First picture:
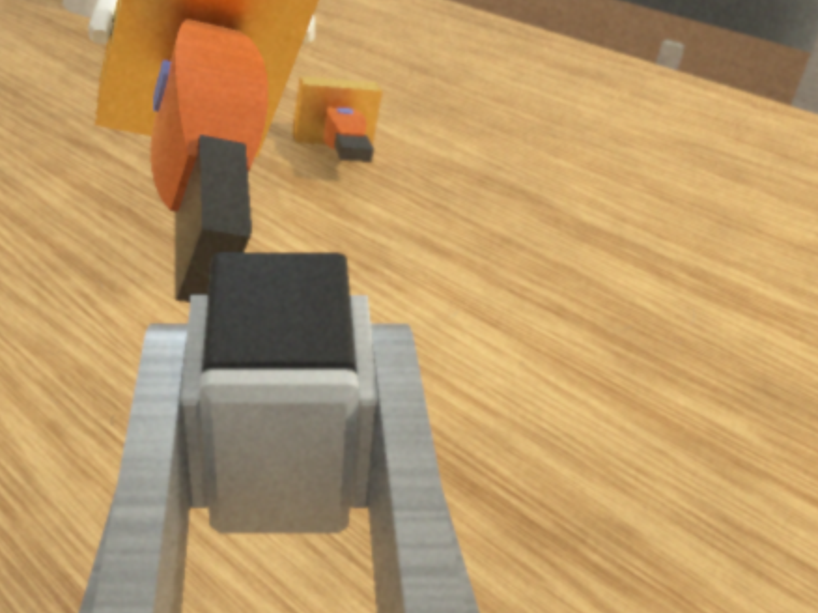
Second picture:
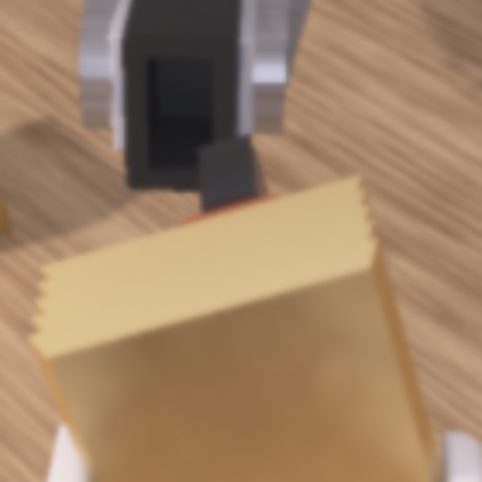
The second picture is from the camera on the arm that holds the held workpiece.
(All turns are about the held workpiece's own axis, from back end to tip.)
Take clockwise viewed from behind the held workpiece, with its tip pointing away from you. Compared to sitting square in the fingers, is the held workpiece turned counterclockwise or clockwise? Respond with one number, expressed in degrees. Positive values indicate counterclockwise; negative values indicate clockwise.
18
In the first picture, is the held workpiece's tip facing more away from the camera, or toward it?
Toward
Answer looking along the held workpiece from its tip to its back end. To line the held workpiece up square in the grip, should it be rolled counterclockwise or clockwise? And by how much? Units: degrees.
Counterclockwise, 18 degrees
